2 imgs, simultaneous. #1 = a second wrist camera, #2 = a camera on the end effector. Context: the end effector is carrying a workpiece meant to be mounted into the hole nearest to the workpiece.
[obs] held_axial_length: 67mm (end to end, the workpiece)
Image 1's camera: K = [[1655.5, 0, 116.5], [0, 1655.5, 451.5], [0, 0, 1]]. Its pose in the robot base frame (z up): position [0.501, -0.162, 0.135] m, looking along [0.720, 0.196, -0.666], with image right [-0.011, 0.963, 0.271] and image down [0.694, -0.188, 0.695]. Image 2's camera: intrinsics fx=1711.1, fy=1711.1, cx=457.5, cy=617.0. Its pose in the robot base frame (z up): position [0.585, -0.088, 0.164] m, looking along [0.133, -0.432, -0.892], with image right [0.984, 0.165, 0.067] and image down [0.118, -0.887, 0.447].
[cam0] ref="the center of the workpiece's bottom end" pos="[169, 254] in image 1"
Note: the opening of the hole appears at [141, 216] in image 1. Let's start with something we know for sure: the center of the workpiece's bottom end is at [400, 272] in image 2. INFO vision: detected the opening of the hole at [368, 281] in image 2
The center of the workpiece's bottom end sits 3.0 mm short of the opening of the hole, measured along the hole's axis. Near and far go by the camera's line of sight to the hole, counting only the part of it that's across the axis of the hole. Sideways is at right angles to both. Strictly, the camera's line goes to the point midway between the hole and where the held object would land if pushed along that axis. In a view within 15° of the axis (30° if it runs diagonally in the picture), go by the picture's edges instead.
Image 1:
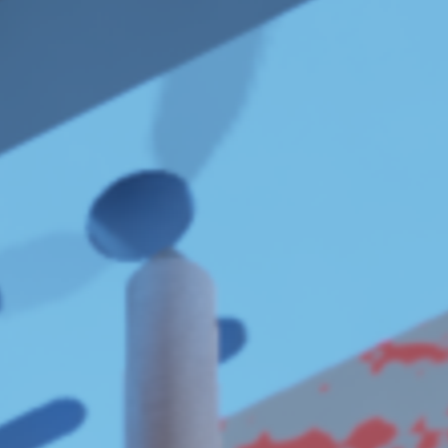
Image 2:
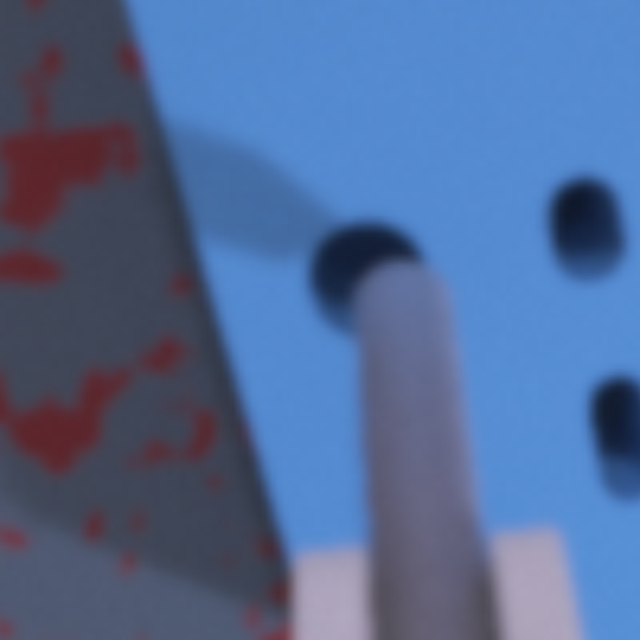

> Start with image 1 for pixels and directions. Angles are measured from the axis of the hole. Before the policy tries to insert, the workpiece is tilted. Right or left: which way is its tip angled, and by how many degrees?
Right, 17 degrees

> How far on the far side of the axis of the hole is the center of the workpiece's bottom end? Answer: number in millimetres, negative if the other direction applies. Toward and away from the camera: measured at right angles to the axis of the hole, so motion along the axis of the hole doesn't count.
2.9

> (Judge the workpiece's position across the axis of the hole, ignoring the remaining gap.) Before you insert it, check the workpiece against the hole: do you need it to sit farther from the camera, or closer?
Closer

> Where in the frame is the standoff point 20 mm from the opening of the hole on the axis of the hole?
[209, 363]

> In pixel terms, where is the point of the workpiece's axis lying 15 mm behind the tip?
[171, 375]

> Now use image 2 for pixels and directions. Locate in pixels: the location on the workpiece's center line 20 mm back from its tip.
[414, 418]

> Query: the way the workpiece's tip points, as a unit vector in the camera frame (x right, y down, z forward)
[-0.08, -0.69, 0.72]

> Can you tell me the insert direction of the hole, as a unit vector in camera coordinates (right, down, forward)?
[-0.07, -0.45, 0.89]

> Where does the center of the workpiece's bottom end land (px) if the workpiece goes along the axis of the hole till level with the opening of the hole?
[398, 263]

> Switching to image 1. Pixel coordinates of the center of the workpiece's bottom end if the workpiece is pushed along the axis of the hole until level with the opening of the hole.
[160, 234]
